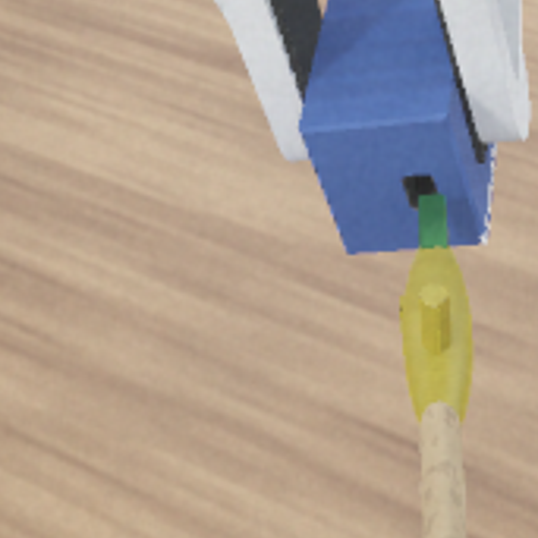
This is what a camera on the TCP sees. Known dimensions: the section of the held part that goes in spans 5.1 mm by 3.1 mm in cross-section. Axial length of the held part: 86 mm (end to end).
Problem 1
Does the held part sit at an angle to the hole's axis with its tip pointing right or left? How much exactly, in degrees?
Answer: Left, 6°

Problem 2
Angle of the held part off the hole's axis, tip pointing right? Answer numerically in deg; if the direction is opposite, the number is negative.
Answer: -6

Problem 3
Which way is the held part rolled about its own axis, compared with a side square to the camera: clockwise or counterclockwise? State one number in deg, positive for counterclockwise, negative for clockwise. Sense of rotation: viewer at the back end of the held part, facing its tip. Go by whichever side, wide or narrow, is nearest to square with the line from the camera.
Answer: +2

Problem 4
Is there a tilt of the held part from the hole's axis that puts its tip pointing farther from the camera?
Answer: Yes

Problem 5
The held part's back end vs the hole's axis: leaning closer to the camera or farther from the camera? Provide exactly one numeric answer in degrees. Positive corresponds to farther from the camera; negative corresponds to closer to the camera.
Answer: -12

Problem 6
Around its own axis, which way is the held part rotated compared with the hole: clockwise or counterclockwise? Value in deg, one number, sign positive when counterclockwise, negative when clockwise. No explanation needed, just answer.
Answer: -9

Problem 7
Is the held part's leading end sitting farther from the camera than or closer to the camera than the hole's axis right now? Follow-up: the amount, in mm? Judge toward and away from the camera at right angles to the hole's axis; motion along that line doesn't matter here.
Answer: Closer, 0.1 mm

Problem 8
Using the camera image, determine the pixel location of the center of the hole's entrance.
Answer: (421, 192)

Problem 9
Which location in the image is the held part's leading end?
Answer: (432, 211)

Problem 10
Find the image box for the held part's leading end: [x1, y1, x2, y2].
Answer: [417, 192, 447, 230]

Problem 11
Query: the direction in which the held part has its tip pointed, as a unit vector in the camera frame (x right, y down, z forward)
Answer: [0.01, -0.48, 0.88]

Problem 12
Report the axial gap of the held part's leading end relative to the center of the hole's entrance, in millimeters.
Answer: 2.8 mm

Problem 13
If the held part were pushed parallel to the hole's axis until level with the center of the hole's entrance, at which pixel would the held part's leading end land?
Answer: (435, 193)
